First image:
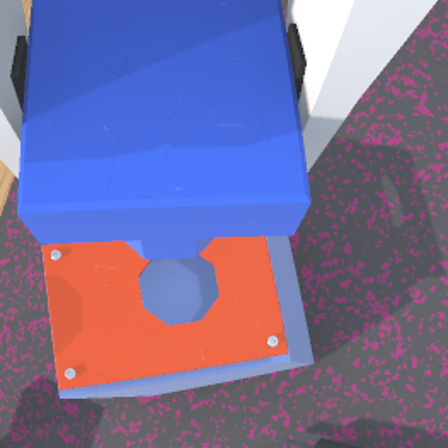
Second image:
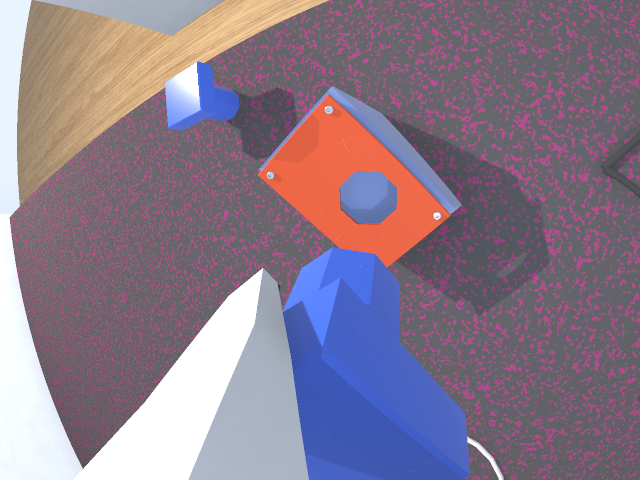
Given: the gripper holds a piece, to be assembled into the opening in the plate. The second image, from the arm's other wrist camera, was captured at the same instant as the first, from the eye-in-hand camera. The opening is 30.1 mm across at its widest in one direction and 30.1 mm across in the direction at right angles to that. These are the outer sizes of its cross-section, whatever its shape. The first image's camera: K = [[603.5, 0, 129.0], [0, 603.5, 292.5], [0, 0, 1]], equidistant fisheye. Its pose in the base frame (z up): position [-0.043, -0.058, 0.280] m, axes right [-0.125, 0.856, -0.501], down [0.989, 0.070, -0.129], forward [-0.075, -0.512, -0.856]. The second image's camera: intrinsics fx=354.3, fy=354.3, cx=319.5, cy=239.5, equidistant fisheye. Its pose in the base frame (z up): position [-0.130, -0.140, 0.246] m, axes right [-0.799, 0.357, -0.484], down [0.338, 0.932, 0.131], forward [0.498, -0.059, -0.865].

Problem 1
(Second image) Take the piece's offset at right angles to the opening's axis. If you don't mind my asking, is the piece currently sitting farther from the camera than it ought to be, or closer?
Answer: closer

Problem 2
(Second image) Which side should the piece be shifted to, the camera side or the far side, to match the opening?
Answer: The far side, 1.9 mm.

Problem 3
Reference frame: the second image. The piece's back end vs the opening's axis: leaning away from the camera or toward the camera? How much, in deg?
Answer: 0 deg

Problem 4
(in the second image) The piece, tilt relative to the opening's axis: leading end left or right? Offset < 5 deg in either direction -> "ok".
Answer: ok

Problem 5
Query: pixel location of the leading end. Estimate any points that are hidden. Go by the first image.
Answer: [168, 203]

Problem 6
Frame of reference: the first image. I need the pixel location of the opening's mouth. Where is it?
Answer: [178, 285]

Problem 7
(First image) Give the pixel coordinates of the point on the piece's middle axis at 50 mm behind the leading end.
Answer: [160, 101]

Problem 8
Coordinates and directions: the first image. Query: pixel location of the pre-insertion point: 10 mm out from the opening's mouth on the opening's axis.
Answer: [178, 279]

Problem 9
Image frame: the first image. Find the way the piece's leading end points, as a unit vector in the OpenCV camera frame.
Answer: [0.09, 0.22, 0.97]

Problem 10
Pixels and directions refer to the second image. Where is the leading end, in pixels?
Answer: [348, 290]

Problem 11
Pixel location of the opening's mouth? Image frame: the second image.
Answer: [368, 198]

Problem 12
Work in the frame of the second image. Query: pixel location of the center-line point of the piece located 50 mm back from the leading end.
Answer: [317, 428]

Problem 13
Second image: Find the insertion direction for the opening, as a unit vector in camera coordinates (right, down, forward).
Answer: [0.19, -0.45, 0.87]

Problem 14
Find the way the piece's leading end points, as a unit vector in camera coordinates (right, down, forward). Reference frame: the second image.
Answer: [0.19, -0.45, 0.87]

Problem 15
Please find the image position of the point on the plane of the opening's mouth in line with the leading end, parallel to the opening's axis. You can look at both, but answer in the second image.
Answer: [367, 195]

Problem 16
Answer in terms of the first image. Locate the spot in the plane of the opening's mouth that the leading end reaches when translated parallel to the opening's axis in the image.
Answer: [174, 283]

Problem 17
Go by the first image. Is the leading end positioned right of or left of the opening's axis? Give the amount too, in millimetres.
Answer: left, 1.8 mm

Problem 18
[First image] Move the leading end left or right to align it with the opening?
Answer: right
